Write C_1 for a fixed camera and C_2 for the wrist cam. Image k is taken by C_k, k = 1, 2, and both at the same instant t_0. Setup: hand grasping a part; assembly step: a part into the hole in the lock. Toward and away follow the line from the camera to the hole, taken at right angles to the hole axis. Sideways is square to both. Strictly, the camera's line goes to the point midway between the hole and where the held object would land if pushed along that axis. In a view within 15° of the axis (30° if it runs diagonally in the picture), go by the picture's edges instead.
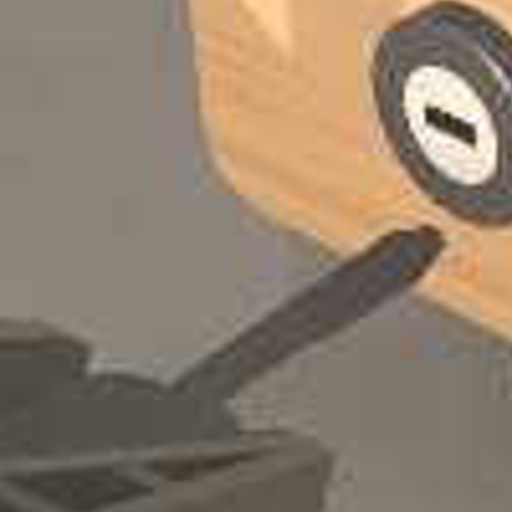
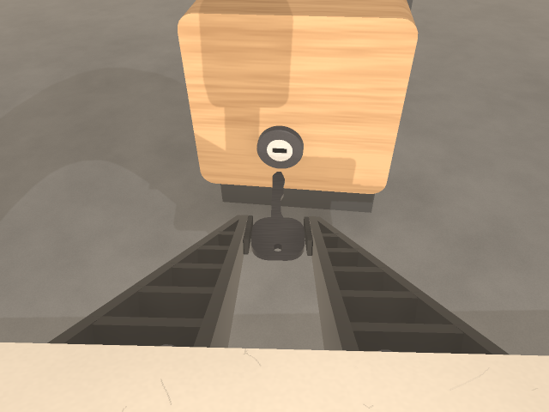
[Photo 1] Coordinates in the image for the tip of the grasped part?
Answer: (436, 236)
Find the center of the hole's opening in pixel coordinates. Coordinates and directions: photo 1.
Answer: (450, 124)
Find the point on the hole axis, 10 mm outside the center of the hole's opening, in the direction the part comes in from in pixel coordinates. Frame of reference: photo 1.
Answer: (371, 169)
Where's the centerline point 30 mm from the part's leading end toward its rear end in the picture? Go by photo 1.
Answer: (213, 391)
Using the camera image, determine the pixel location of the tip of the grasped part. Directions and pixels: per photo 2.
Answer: (279, 173)
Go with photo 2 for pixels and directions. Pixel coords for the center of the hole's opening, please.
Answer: (279, 150)
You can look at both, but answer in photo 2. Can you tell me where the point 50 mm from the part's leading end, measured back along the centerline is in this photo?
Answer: (277, 249)
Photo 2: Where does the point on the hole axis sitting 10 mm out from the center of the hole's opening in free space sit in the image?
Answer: (277, 163)
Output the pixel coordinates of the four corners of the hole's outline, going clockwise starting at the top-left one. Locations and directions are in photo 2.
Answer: (272, 147), (287, 148), (287, 153), (272, 152)
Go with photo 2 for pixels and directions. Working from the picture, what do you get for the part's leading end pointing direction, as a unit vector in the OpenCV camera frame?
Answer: [0.03, -0.67, 0.74]
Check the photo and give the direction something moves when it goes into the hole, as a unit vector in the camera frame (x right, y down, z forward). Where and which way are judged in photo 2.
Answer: [0.13, -0.67, 0.73]
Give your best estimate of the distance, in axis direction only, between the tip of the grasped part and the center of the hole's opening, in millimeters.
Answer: 3 mm
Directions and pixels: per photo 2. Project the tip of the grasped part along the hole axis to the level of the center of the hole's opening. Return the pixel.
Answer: (279, 169)
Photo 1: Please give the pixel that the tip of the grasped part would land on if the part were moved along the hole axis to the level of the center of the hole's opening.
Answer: (459, 222)
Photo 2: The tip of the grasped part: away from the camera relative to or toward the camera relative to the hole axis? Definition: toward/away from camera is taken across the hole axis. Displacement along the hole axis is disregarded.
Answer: away
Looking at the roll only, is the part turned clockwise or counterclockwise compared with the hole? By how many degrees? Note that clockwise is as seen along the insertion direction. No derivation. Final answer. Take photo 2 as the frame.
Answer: clockwise, 1 degree
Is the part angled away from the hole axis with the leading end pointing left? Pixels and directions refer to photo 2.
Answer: yes
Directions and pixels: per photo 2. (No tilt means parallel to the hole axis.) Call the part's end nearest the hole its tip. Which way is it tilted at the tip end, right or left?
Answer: left
